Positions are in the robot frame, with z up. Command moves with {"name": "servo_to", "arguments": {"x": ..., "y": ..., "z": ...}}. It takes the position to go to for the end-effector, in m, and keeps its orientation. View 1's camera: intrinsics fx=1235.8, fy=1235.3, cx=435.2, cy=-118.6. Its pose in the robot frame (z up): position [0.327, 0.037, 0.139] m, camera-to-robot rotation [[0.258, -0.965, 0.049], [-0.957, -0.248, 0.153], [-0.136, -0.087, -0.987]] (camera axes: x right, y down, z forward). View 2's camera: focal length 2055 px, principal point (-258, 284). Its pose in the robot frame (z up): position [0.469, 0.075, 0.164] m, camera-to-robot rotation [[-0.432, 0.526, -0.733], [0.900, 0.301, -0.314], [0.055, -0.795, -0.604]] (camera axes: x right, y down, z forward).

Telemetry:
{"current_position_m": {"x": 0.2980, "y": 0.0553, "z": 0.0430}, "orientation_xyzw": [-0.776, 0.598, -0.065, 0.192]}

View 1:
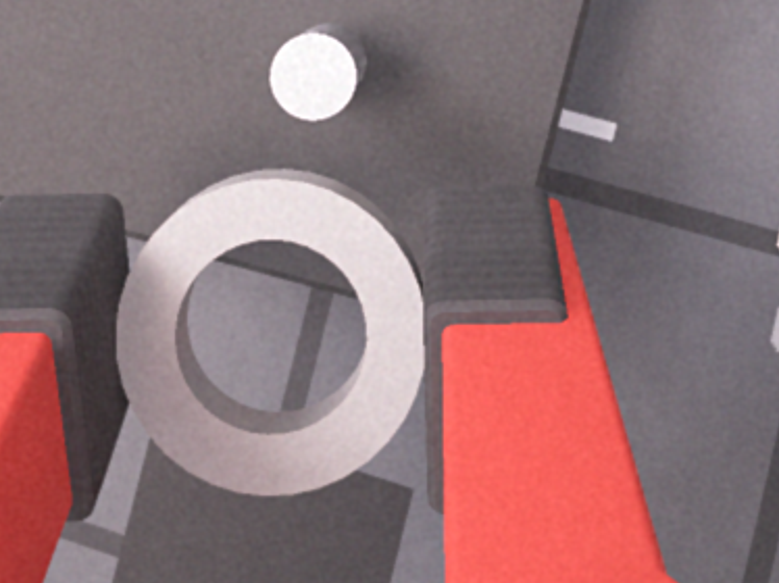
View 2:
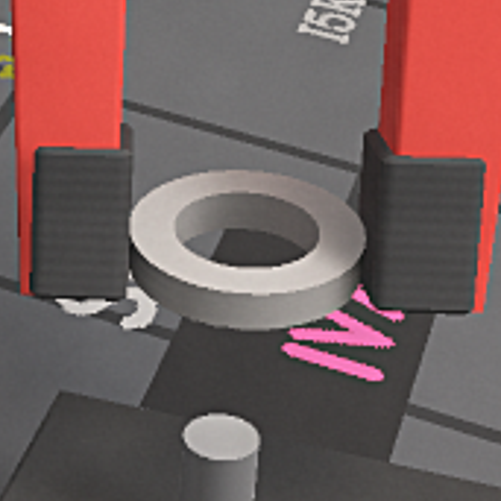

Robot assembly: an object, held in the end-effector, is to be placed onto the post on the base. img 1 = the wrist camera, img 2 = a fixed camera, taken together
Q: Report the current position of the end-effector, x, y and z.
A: {"x": 0.2980, "y": 0.0553, "z": 0.0430}

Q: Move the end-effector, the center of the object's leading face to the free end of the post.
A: {"name": "servo_to", "arguments": {"x": 0.3155, "y": 0.0593, "z": 0.0354}}

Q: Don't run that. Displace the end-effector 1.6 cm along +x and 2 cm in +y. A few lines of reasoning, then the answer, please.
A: Now at {"x": 0.2980, "y": 0.0553, "z": 0.0430}
Move by {"x": 0.0160, "y": 0.0200, "z": 0.0000}
x: 0.2980 + 0.0160 = 0.3140
y: 0.0553 + 0.0200 = 0.0753
z: 0.0430 + 0.0000 = 0.0430
Answer: {"name": "servo_to", "arguments": {"x": 0.3140, "y": 0.0753, "z": 0.0430}}
